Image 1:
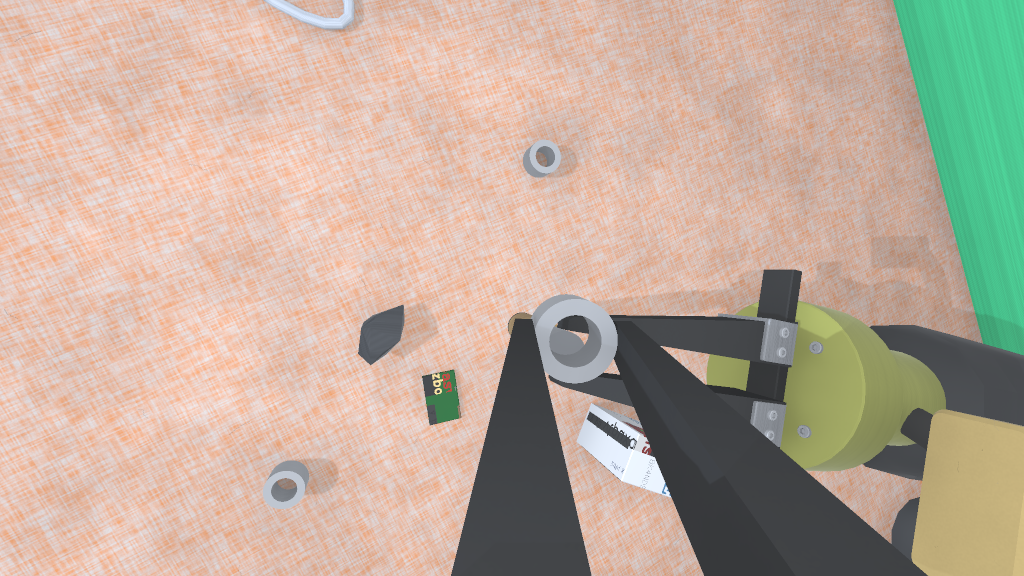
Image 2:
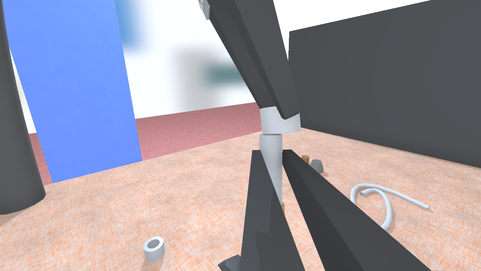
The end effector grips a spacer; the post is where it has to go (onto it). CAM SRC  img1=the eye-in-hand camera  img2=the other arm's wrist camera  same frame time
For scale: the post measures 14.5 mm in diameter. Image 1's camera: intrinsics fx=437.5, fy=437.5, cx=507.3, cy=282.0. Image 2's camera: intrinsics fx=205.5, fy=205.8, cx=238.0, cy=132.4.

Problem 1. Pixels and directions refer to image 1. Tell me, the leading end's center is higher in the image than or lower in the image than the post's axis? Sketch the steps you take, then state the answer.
Leading end at (565, 331), post at (564, 353)
Gap along the axis ≈ 1.4 mm
Pushed straight on, it lands at (564, 331)
Its miss has a component of 22.0 px up in the image
Scale that way ≈ 3.09 px/mm
Offset = 22.0 / 3.09 = 7.1 mm
=> Higher

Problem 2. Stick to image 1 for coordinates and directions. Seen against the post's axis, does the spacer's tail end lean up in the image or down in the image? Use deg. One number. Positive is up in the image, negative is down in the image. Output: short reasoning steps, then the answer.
Leading end at (565, 331)
10 mm back along its center line: (571, 337)
If it were straight, that would be at (572, 334)
The difference has a component of 3.1 px down in the image
At about 3.36 px/mm, that's 3.1 / 3.36 = 0.9 mm
Its tail end leans asin(0.9 / 10) = 5° that way, so its leading end points up in the image
=> -5

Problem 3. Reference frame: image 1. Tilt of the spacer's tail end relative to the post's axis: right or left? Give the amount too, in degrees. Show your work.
Leading end at (565, 331)
10 mm back along its center line: (571, 337)
If it were straight, that would be at (572, 334)
The difference has a component of 1.0 px left
At about 3.3 px/mm, that's 1.0 / 3.3 = 0.3 mm
Its tail end leans asin(0.3 / 10) = 2° that way, so its leading end points right
=> Left, 2°

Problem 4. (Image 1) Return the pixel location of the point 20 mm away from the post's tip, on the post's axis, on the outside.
(578, 362)

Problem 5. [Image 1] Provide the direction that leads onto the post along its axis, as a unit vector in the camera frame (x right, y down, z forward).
[-0.07, 0.04, 1.00]

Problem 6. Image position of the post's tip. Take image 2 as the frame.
(270, 134)

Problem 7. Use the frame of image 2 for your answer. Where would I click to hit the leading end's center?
(281, 132)

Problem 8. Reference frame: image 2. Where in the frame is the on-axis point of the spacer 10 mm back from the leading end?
(279, 116)

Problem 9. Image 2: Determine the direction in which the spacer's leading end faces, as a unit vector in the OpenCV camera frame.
[0.11, 0.99, 0.05]

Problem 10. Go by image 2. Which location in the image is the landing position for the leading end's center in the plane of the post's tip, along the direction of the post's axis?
(281, 134)

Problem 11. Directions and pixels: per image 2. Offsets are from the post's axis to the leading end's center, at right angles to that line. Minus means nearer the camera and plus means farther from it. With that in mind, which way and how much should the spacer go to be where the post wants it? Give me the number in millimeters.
-2.5 mm

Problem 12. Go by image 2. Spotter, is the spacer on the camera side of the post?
No
